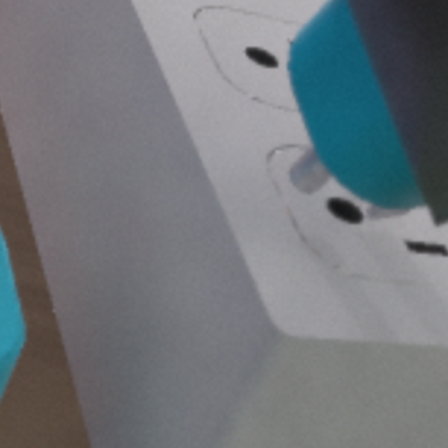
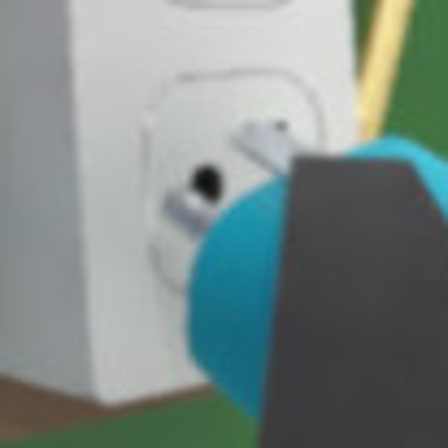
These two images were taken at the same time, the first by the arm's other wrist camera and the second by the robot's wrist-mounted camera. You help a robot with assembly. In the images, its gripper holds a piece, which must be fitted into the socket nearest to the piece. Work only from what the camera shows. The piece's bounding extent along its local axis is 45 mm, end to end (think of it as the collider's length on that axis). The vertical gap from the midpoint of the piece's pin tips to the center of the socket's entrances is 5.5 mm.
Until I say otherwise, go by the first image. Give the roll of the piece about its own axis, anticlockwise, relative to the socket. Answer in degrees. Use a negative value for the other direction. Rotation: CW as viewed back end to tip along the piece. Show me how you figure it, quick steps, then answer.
Across its tip, its midline runs from (321, 128) to (356, 223)
Matched to the socket, that would run from (331, 128) to (345, 223)
So it's rolled about 13° anticlockwise
Answer: +13

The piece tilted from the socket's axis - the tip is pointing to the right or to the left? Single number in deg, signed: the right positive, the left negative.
-15

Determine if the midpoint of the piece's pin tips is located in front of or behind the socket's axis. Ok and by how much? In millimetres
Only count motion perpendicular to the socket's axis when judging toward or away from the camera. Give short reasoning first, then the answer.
The first image: tip at (338, 175), socket at (380, 215)
The second image: tip at (212, 187), socket at (241, 181)
Let g be the gap along the axis, d the offset away from the first image's camera, and s the offset to the right in the first image
s ≈ -7.7 mm
In the first image it looks 1.9 mm out along the axis: 0.87 g + 0.49 d + 0.01 s = 1.9
In the second image it looks 0.7 mm across the axis (down is positive): -0.85 d + 0.53 s = 0.7
Solving: g = 5.4 mm, d = -5.6 mm
Answer: in front, 5.6 mm

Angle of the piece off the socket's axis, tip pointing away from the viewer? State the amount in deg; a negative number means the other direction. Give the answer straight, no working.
+21

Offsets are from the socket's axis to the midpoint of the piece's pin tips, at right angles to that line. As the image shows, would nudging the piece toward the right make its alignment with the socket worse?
No

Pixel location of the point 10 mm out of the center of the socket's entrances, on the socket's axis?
(411, 159)

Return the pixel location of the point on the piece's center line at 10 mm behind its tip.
(378, 140)

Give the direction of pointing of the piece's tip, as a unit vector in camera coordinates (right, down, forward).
[-0.56, 0.45, 0.69]

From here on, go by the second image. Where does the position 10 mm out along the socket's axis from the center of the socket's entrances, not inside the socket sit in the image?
(293, 182)

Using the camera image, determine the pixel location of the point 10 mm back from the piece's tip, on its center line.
(262, 223)

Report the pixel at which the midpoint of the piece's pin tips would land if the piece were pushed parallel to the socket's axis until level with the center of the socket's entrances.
(185, 186)

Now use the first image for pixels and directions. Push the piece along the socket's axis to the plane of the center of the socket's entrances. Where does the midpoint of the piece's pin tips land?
(321, 206)
